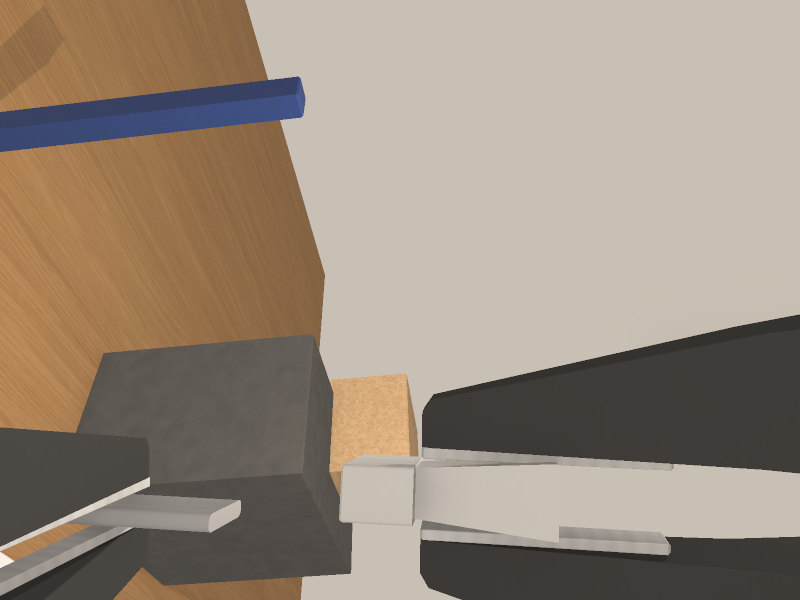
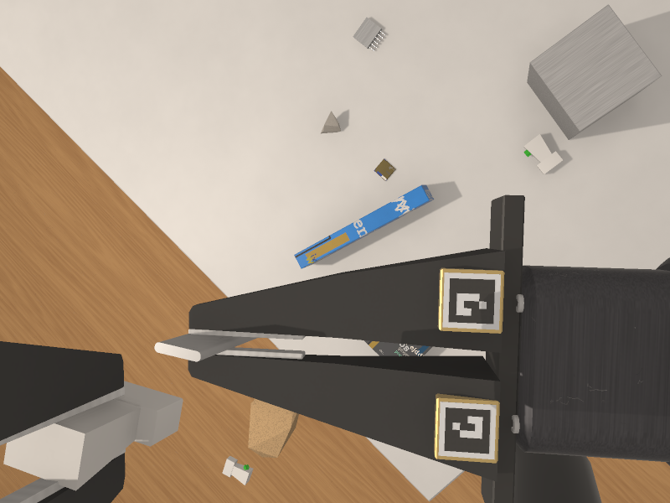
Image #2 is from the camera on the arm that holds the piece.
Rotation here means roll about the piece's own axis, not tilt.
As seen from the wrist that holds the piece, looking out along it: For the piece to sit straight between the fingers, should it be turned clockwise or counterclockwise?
counterclockwise
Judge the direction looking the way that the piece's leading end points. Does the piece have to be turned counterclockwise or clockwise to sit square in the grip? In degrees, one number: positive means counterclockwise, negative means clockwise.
+12
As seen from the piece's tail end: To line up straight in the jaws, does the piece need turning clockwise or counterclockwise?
counterclockwise
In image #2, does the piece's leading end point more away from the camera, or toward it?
away
